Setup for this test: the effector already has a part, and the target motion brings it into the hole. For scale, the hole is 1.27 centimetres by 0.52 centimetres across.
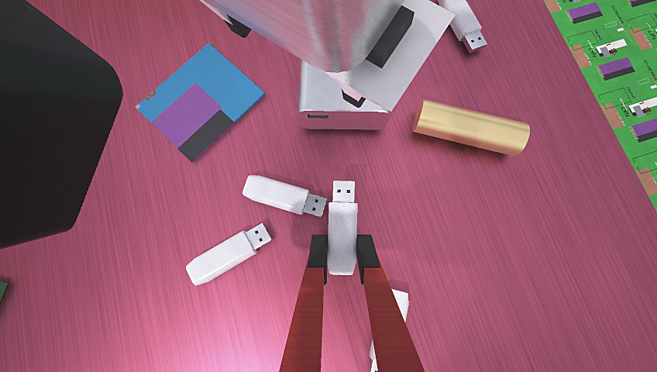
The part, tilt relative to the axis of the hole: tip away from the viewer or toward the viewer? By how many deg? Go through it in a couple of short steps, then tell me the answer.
If it were straight, the part would be seen about 77° from end-on
It's seen about 87° from end-on
Its tail end leans 87 - 77 = 10° away from the viewer, so its tip points toward the viewer
Answer: 10 deg toward
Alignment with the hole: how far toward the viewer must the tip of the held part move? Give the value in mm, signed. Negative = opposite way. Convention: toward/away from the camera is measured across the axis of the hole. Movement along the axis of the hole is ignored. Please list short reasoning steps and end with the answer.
Tip at (343, 181), hole at (317, 116)
Gap along the axis ≈ 40.7 mm
Pushed straight in, it lands at (344, 113)
Its miss has a component of 3.5 px toward the viewer
Scale that way ≈ 0.73 px/mm
Offset = 3.5 / 0.73 = 4.8 mm
Answer: -4.8
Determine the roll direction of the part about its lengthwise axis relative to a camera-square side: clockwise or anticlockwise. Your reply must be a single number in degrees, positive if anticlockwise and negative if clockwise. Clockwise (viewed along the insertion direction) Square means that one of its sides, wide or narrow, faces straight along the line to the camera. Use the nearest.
-2
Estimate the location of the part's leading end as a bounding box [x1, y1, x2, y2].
[333, 180, 354, 181]
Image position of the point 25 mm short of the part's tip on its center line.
(342, 226)
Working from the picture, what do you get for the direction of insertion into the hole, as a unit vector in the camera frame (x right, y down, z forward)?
[0.02, -0.98, 0.22]
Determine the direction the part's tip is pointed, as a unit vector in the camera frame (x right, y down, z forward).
[0.03, -1.00, 0.03]
